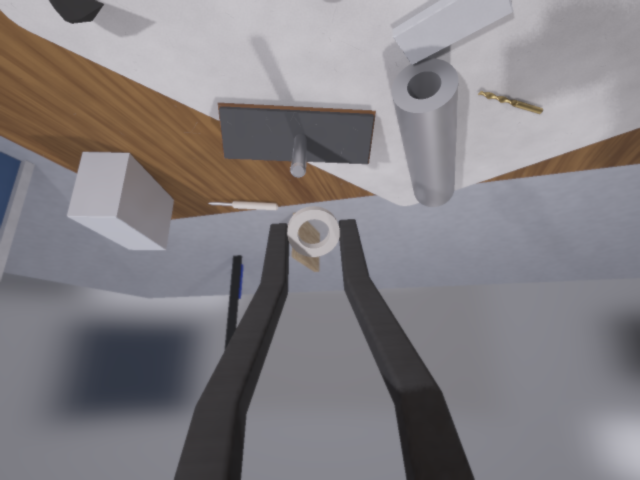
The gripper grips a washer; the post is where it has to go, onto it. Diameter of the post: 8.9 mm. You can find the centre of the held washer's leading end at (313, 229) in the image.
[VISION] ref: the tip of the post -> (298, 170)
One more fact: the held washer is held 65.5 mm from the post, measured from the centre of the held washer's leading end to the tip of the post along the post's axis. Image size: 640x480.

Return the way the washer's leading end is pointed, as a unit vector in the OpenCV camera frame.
[-0.10, -0.46, 0.88]

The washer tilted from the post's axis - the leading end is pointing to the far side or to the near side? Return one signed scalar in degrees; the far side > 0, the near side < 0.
6

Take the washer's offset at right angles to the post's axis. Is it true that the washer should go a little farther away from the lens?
Yes

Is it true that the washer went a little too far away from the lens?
No

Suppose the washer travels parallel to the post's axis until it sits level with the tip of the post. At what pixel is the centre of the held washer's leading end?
(312, 169)

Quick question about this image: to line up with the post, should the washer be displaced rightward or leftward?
It should be displaced leftward.

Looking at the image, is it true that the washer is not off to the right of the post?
No

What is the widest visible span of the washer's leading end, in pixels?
51

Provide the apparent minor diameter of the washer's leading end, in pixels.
46

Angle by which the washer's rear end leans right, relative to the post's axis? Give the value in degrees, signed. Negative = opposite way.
4

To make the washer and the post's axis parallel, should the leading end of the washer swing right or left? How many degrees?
4° right
